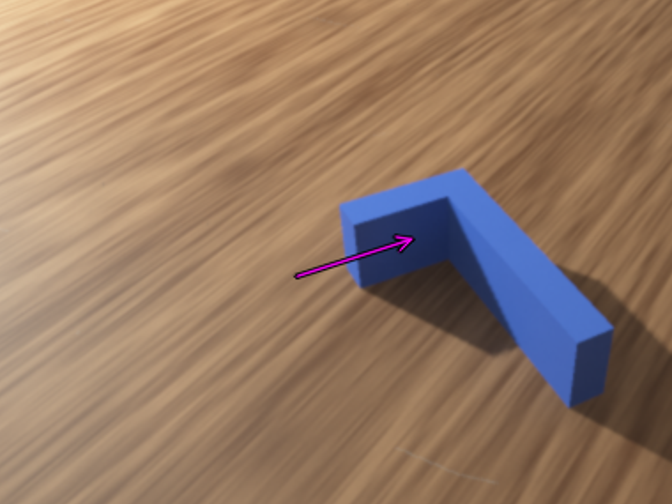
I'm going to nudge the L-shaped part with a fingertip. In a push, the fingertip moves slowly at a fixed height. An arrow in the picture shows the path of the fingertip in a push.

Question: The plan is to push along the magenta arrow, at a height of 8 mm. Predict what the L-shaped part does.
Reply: It slides, and turns clockwise by about 30° (seen from above).
